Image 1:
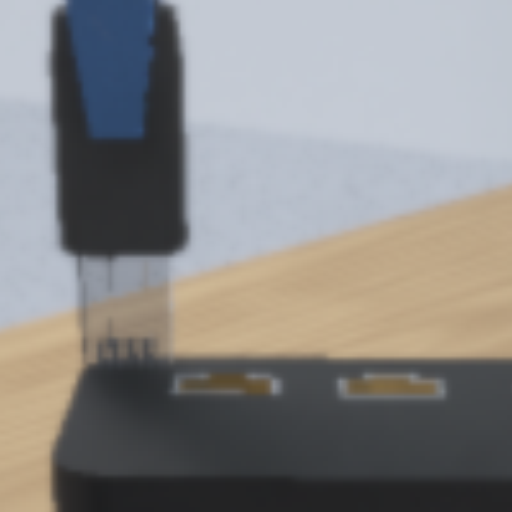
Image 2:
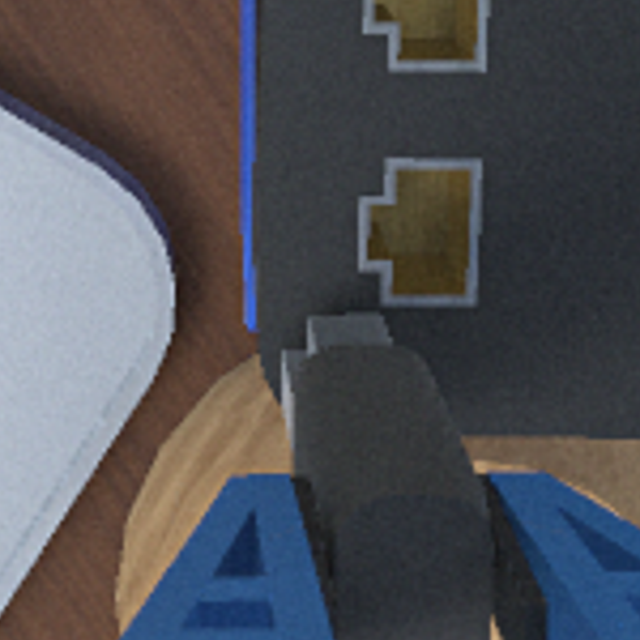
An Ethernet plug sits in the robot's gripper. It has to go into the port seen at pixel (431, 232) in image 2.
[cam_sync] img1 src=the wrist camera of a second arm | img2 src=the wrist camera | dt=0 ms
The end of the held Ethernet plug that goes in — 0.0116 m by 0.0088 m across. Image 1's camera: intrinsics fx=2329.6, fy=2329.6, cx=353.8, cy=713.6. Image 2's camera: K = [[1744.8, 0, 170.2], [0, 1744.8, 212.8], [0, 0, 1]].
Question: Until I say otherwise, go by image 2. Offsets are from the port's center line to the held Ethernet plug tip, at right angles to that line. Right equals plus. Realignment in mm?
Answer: 11.4 mm
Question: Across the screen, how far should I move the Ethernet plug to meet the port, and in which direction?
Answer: 11.4 mm to the right
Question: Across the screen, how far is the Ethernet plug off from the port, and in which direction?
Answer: 11.4 mm to the left
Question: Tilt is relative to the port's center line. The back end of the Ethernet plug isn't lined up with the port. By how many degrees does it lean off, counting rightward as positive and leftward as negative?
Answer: +2°
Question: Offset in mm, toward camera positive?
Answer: -9.8 mm
